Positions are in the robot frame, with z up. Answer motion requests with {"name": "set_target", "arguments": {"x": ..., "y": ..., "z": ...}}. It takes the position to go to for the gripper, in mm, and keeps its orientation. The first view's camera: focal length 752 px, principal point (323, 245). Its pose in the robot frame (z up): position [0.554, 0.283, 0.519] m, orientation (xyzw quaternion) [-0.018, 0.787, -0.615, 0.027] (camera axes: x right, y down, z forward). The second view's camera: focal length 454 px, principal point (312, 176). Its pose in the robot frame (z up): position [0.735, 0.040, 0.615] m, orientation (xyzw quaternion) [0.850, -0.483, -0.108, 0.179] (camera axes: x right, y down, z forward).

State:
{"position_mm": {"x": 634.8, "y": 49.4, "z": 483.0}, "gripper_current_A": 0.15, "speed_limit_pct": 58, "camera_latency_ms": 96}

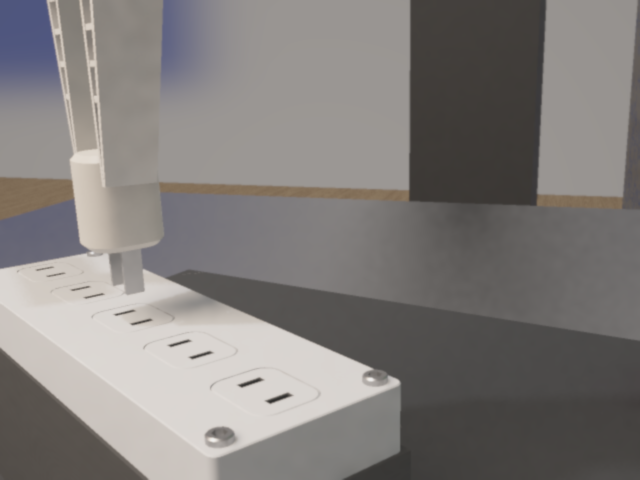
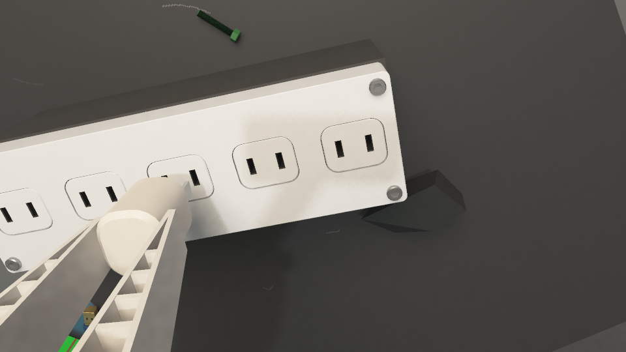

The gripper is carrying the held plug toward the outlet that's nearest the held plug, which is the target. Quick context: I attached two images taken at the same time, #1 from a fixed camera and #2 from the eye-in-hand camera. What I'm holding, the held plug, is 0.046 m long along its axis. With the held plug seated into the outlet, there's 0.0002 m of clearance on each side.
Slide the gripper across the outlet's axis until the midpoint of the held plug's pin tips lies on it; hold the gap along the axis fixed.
{"name": "set_target", "arguments": {"x": 634.1, "y": 49.2, "z": 483.0}}

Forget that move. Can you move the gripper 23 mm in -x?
{"name": "set_target", "arguments": {"x": 611.8, "y": 49.4, "z": 483.0}}

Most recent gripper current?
0.15 A
